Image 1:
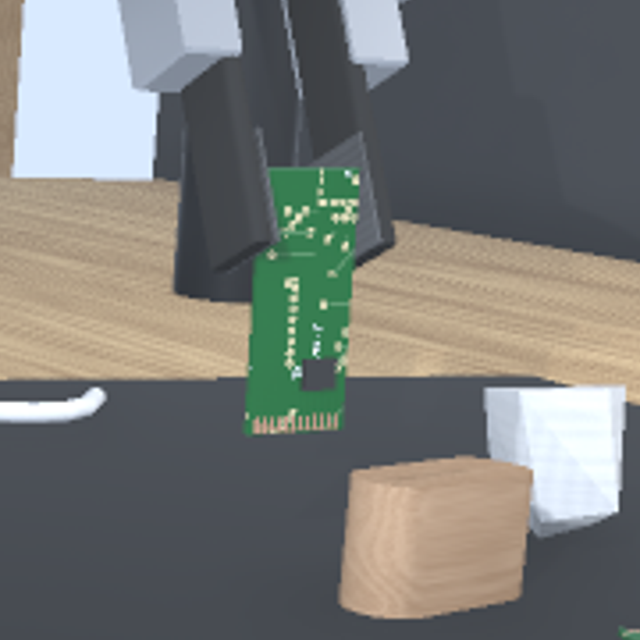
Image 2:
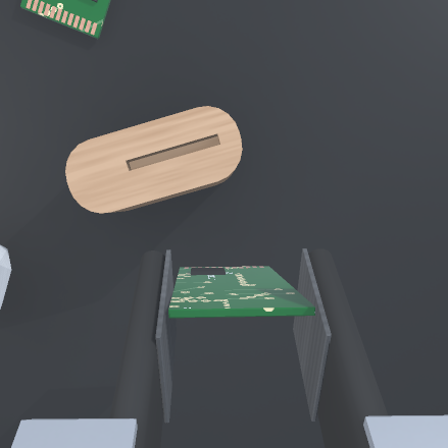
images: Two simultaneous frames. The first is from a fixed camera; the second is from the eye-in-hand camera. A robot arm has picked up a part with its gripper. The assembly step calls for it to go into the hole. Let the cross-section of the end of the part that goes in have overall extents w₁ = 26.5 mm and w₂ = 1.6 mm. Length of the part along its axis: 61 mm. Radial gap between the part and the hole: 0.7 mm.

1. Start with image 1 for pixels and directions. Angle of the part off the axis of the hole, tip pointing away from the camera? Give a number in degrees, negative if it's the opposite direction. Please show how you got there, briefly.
If it were straight, the part would be seen about 80° from end-on
It's seen about 79° from end-on
Its top leans 80 - 79 = 1° closer to the camera, so its tip points farther from the camera
=> 1
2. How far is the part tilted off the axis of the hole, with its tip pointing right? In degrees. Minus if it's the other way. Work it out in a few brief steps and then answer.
Tip at (293, 432)
50 mm back along its center line: (307, 217)
If it were straight, that would be at (312, 217)
The difference has a component of 5.4 px left
At about 4.37 px/mm, that's 5.4 / 4.37 = 1.2 mm
Its top leans asin(1.2 / 50) = 1° that way, so its tip points right
=> 1
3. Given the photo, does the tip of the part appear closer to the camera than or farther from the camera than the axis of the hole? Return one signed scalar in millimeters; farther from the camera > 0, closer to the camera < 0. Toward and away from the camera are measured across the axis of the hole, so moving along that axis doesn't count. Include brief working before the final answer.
Tip at (293, 432), hole at (429, 475)
Gap along the axis ≈ 3.7 mm
Pushed straight in, it lands at (291, 447)
Its miss has a component of 14.6 px farther from the camera
Scale that way ≈ 0.77 px/mm
Offset = 14.6 / 0.77 = 19.0 mm
=> 19.0
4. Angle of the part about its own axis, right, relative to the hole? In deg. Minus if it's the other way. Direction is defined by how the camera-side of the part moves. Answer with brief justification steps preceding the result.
Across its tip, its midline runs from (245, 435) to (340, 429)
Matched to the hole, that would run from (255, 437) to (330, 426)
So it's rolled about 15° left
=> -15
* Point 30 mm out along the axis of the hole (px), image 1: (443, 343)
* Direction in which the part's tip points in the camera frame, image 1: [-0.05, 0.97, 0.22]
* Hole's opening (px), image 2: (172, 152)
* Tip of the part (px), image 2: (224, 269)
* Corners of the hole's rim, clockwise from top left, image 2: (125, 160), (217, 133), (220, 144), (128, 171)
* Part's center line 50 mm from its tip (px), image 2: (237, 300)
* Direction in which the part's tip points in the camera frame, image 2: [-0.03, -0.20, 0.98]
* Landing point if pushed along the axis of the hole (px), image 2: (224, 267)
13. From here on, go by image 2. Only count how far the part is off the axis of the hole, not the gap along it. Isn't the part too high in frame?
No
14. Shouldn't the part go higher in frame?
Yes
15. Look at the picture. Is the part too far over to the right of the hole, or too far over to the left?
right
